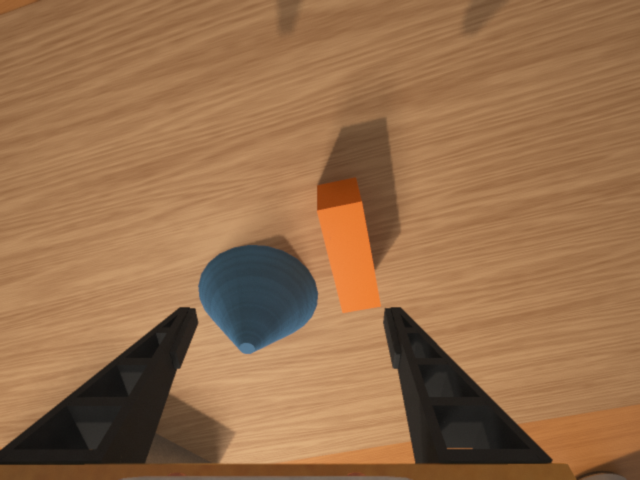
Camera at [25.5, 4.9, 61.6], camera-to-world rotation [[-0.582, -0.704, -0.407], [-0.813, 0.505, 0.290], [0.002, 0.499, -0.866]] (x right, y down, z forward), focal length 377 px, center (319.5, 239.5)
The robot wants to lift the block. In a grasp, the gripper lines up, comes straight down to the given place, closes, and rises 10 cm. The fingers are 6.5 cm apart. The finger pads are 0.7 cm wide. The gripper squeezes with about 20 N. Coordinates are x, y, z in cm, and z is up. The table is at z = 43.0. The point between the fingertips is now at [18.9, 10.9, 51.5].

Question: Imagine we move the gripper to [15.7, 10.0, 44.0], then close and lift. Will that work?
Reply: Yes.
